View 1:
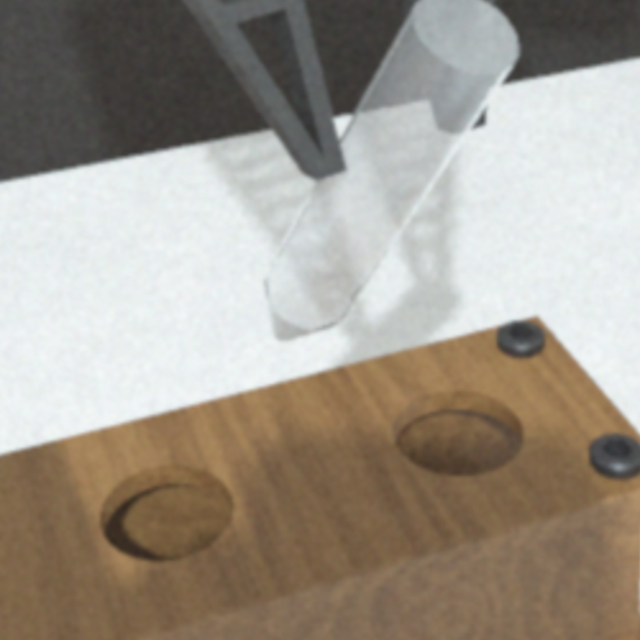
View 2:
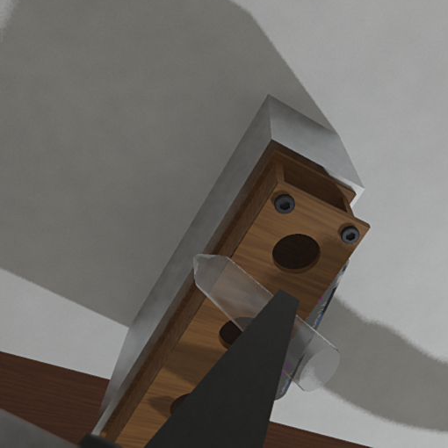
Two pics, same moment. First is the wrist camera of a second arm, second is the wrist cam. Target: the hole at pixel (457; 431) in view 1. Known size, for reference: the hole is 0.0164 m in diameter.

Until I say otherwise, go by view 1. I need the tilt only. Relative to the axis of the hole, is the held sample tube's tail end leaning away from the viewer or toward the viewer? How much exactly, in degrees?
22° toward
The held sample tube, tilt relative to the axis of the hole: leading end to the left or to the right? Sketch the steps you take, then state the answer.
Leading end at (281, 332)
50 mm back along its center line: (416, 112)
If it were straight, that would be at (252, 8)
The difference has a component of 157.9 px to the right
At about 8.27 px/mm, that's 157.9 / 8.27 = 19.1 mm
Its tail end leans asin(19.1 / 50) = 22° that way, so its leading end points to the left
Answer: Left
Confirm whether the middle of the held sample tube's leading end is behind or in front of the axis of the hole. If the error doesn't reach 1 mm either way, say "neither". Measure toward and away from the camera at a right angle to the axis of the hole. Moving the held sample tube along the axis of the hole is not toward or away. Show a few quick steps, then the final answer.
View 1: leading end at (281, 332), hole at (457, 431)
View 2: leading end at (197, 258), hole at (296, 254)
Let g be the gap along the axis, d the offset away from view 1's camera, and s the offset to the right in view 1
s ≈ -22.6 mm
In view 1 it looks 13.3 mm out along the axis: 0.76 g + 0.64 d + 0.05 s = 13.3
In view 2 it looks -3.4 mm out along the axis: 0.52 g - 0.7 d - 0.49 s = -3.4
Solving: g = 1.0 mm, d = 21.4 mm
Answer: Behind
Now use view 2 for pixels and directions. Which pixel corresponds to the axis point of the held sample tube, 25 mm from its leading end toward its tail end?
(237, 294)
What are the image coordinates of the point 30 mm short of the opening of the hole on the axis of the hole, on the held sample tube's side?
(303, 307)
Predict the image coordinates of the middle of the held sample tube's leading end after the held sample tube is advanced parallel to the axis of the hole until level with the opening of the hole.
(198, 256)
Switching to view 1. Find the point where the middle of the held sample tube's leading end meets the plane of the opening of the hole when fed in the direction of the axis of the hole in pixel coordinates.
(282, 338)
